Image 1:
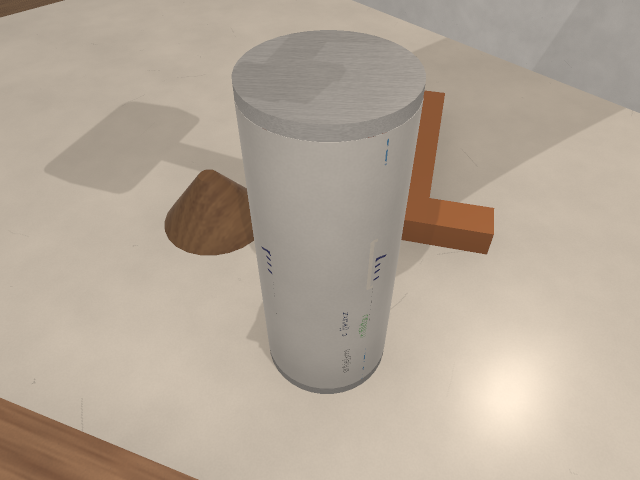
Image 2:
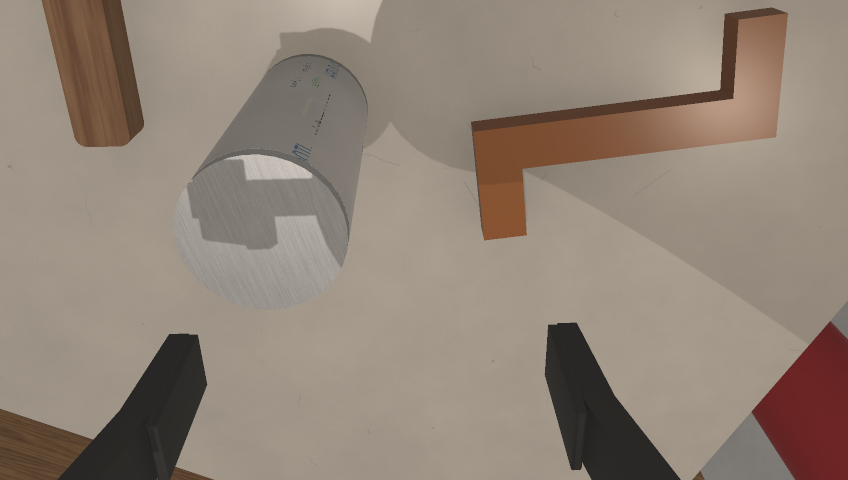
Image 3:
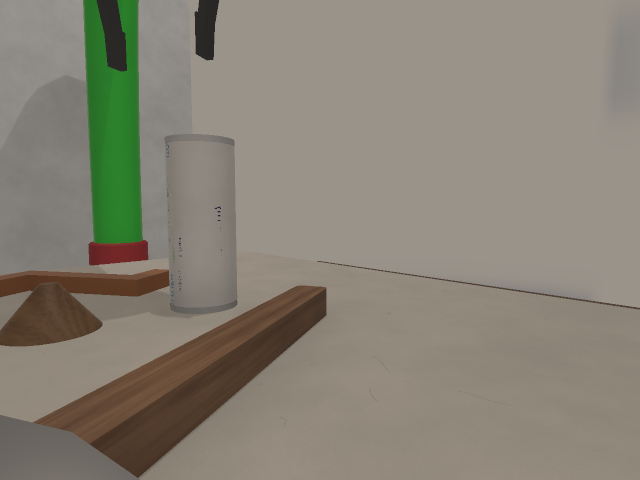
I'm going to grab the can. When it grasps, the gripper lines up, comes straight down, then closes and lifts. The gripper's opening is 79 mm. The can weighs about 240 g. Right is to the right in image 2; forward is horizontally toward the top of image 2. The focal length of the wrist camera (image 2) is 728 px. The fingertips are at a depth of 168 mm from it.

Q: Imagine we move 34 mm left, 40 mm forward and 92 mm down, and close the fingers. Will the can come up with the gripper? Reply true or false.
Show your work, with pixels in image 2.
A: Open fingertips: (149, 86) and (398, 80)
Their height above the table: 105 mm
Way in: clear.
Between the pads: nothing. They close 6 mm to the side of it.
Answer: false

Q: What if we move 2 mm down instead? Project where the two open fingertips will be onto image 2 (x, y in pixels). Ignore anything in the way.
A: (205, 353) and (544, 344)

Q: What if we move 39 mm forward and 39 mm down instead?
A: (220, 142) and (531, 135)

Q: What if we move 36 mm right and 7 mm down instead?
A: (360, 340) and (688, 331)

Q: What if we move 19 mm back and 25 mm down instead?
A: (235, 362) and (524, 354)

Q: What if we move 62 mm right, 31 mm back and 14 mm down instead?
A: (465, 420) and (758, 411)

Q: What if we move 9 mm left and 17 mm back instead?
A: (175, 418) and (503, 408)

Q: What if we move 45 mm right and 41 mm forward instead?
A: (396, 190) and (777, 181)
